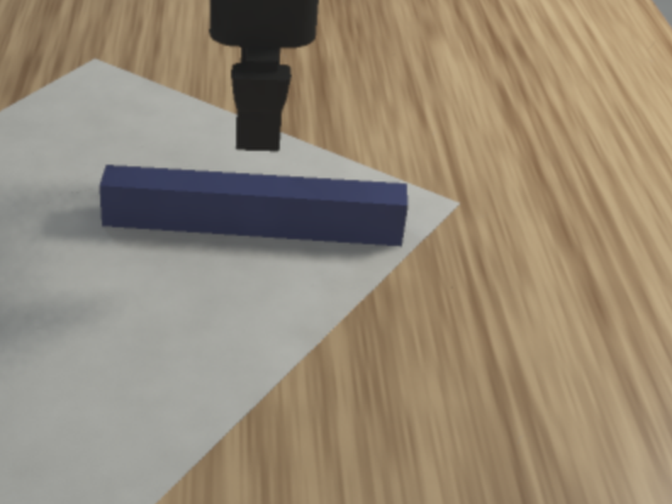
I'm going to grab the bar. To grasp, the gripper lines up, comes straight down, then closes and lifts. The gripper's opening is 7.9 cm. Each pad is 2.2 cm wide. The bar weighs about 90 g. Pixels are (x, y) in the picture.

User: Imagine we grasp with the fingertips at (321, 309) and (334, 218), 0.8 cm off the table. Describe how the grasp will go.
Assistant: A finger hits the bar on the way in.
